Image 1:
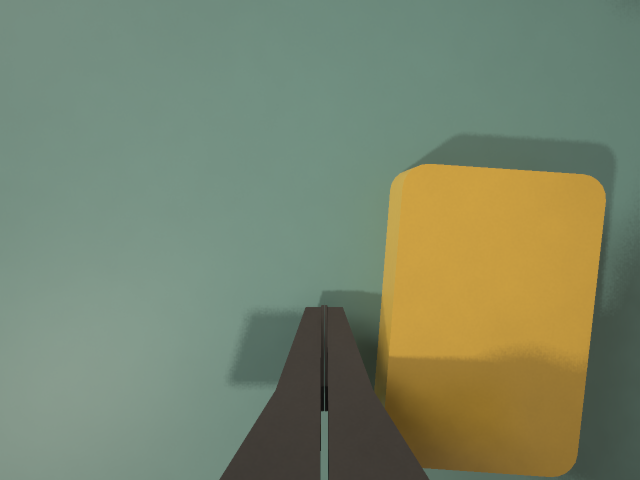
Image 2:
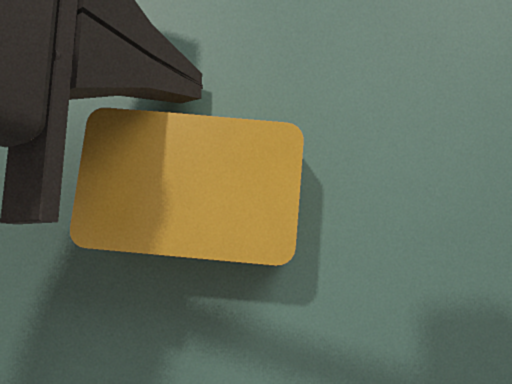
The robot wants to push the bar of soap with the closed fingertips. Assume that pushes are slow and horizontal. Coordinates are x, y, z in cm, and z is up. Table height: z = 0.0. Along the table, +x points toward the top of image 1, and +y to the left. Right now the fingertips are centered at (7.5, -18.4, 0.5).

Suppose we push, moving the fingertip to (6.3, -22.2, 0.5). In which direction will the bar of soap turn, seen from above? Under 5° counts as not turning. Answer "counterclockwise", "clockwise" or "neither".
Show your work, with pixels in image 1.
The push goes from (324, 317) to (440, 352).
In image 1, it goes mostly right.
The center of mass is at (477, 313). Projected to the push's height, it's at (469, 308).
The push's line passes below the center of mass.
Pushing right, below the center of mass, turns it counterclockwise.
Answer: counterclockwise

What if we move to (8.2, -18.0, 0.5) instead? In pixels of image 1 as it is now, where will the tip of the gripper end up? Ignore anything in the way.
(312, 294)

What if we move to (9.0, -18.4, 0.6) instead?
(324, 271)
